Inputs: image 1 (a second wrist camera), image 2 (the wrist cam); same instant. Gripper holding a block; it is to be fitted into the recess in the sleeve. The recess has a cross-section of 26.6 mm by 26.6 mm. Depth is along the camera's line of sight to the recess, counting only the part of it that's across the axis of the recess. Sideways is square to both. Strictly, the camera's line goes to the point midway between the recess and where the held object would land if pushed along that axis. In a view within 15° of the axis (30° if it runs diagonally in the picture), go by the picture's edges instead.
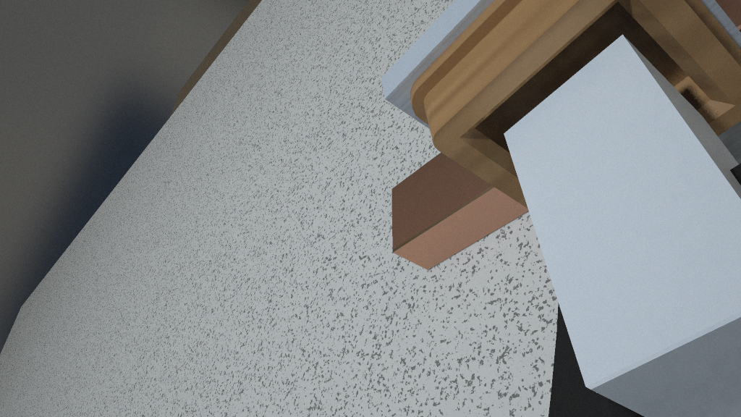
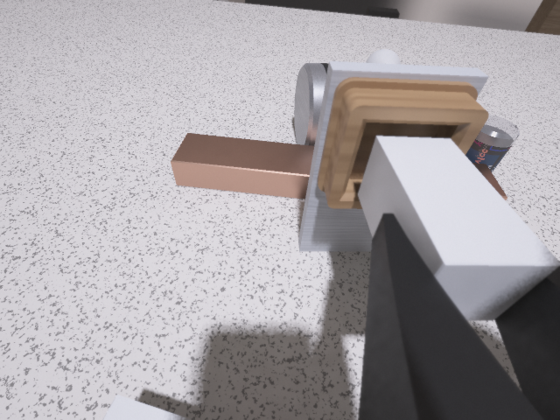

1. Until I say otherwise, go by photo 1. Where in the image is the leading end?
[601, 123]
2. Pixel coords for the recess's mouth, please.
[597, 121]
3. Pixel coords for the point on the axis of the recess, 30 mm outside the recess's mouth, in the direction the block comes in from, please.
[684, 272]
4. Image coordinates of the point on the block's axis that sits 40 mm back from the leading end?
[721, 347]
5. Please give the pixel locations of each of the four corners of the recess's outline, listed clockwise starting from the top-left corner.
[477, 135], [623, 8], [717, 107], [577, 206]
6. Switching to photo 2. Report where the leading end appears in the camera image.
[400, 168]
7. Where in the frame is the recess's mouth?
[398, 166]
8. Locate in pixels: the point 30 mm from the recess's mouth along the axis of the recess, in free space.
[438, 244]
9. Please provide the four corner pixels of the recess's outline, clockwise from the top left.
[368, 126], [461, 129], [422, 197], [346, 196]
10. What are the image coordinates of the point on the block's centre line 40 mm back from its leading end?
[463, 280]
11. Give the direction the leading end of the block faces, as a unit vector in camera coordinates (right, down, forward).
[-0.03, -0.69, 0.72]
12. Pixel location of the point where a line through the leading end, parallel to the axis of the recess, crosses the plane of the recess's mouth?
[399, 166]
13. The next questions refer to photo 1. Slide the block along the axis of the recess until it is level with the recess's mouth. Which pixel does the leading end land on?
[599, 120]
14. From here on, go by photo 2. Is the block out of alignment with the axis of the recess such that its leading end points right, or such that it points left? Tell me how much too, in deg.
left, 1°
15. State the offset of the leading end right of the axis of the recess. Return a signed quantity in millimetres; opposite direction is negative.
0
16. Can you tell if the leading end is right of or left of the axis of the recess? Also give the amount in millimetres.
0 mm
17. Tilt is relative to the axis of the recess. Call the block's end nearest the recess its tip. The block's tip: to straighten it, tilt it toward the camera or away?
Toward, by 3°.
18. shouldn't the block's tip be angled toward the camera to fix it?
yes
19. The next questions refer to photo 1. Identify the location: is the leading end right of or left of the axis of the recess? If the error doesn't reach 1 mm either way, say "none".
none
